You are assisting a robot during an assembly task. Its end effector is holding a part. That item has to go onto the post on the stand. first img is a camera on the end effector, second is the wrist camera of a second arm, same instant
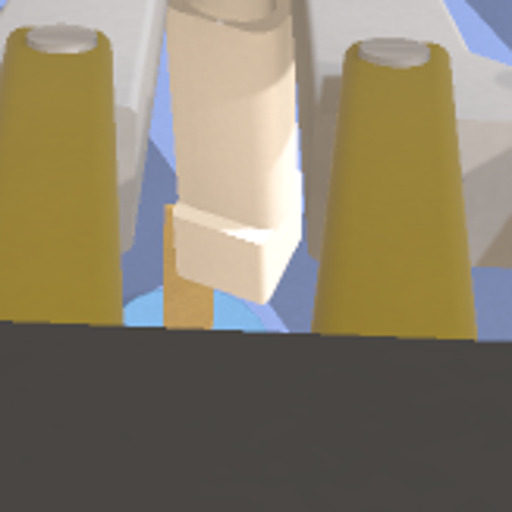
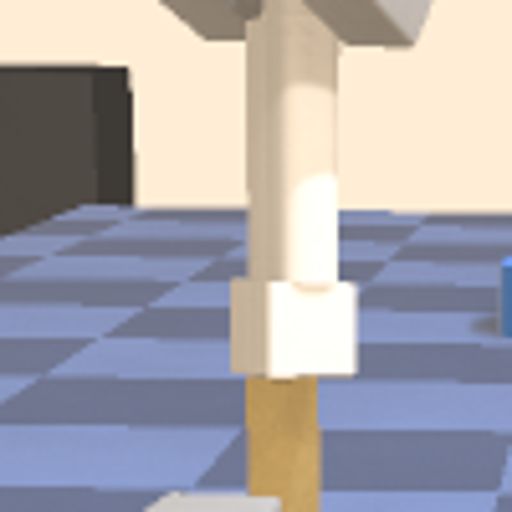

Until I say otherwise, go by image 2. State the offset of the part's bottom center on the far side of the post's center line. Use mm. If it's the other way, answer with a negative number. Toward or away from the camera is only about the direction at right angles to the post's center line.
-7
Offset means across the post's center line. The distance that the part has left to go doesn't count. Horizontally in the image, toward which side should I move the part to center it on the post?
The left.
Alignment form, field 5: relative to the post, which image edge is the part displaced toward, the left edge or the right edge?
Right edge
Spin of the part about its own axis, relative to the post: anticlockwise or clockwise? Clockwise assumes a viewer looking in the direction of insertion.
Clockwise
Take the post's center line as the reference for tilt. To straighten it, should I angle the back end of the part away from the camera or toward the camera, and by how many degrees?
Toward the camera, 7 degrees
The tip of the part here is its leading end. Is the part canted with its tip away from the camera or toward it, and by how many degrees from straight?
Tip toward the camera, 7°
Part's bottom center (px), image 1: (239, 255)
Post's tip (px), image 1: (190, 226)
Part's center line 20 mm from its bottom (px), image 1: (234, 125)
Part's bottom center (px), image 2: (292, 374)
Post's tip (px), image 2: (281, 375)
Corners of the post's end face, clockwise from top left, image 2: (245, 376), (280, 369), (317, 375), (283, 382)
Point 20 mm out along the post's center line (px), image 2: (277, 193)
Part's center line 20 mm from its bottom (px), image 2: (292, 186)
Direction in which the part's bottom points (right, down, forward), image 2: [-0.02, 0.99, 0.12]
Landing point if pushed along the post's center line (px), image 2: (292, 386)
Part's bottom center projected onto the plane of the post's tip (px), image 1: (239, 261)
